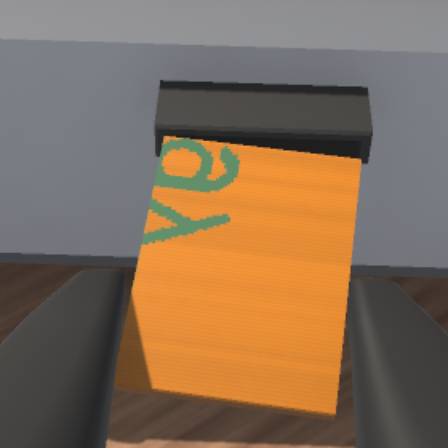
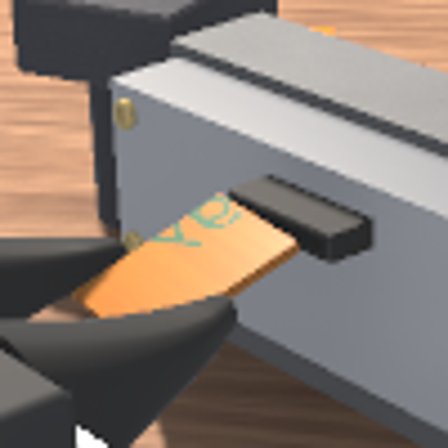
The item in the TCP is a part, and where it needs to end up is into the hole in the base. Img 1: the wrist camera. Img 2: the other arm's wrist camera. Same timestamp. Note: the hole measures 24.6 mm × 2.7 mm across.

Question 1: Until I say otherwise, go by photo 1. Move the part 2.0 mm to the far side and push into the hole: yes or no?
No. Swing the part's tail end 7° right and 19° to the near side, pivoting on its leading end. Then make that move, and guide it straight in.
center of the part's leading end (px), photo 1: (262, 151)
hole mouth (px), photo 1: (262, 146)
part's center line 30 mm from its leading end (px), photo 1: (225, 385)
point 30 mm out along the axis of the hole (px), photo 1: (260, 328)
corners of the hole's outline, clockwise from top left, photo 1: (164, 134), (361, 141), (359, 157), (165, 151)
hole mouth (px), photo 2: (276, 226)
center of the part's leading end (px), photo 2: (259, 221)
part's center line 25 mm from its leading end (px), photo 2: (140, 302)
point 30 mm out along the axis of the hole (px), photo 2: (133, 280)
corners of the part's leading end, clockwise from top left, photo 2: (220, 193), (297, 241), (301, 251), (223, 202)
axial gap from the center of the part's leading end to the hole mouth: 3.5 mm
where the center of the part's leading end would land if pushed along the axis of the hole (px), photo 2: (275, 215)
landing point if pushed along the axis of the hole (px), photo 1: (262, 133)
